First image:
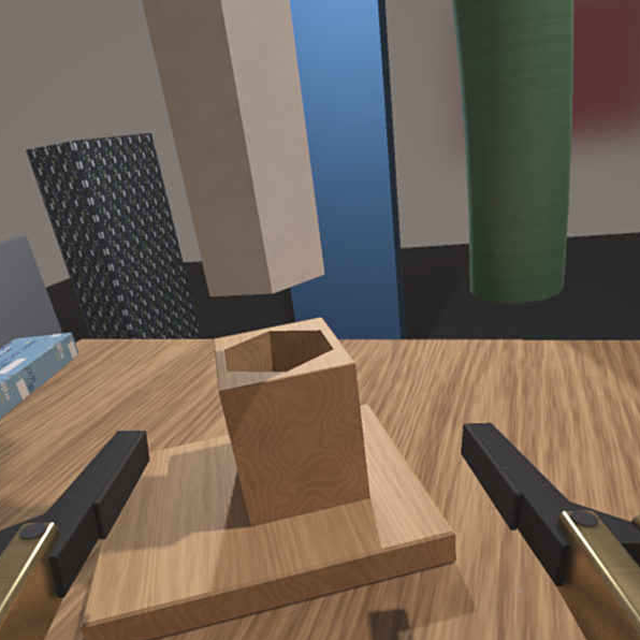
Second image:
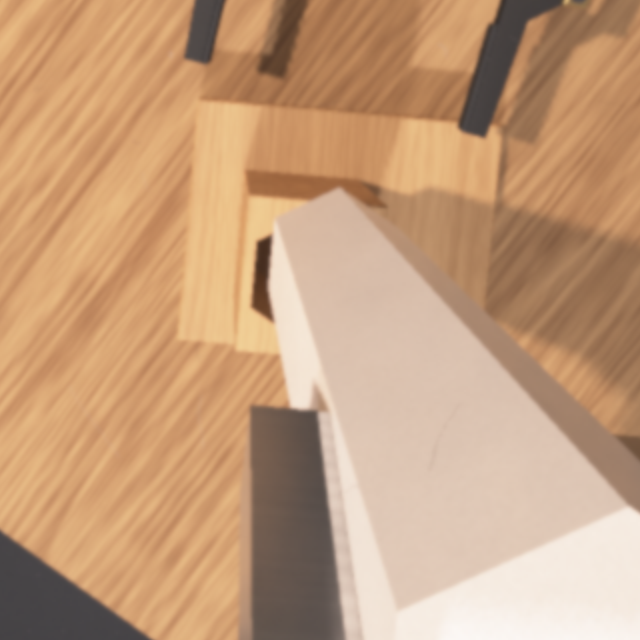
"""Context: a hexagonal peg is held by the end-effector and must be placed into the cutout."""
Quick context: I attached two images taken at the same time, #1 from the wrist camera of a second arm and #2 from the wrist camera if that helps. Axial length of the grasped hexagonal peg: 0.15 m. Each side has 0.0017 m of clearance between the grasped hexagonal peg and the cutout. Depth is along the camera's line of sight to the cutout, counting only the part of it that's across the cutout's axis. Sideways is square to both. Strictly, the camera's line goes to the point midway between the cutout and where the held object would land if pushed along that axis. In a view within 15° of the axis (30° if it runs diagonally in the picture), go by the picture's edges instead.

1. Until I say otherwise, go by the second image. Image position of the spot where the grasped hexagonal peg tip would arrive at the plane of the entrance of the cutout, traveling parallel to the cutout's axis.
(319, 232)
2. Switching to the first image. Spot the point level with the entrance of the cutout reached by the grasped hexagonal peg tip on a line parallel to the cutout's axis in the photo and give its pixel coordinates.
(279, 365)
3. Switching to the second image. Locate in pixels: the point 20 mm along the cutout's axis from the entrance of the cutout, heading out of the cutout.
(319, 298)
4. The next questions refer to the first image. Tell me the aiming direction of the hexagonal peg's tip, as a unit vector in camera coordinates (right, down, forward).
[0.15, 0.89, 0.43]
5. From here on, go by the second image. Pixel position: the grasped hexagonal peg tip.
(333, 258)
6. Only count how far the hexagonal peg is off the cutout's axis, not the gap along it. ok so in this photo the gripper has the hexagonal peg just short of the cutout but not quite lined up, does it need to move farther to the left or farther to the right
farther to the left
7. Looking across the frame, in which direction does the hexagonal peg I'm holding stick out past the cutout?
To the right.
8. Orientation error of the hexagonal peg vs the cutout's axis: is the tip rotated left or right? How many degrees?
0°
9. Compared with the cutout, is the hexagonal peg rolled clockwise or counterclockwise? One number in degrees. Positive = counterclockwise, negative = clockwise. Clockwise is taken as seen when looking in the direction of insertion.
0
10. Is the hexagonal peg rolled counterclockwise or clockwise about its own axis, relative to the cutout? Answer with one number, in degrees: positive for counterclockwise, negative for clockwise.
0
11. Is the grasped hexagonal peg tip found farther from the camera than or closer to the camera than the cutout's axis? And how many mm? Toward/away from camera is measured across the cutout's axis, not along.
Closer, 13 mm
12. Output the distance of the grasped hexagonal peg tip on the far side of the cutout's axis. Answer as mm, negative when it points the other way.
-13
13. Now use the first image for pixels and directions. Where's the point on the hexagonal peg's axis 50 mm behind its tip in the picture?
(232, 105)
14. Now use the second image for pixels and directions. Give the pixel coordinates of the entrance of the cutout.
(311, 279)
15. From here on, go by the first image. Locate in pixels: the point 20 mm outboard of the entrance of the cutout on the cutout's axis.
(267, 298)
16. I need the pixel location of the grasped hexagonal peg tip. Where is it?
(264, 277)
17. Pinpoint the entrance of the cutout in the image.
(276, 349)
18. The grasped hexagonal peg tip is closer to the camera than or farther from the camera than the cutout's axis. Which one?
Closer
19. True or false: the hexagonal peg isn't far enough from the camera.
True
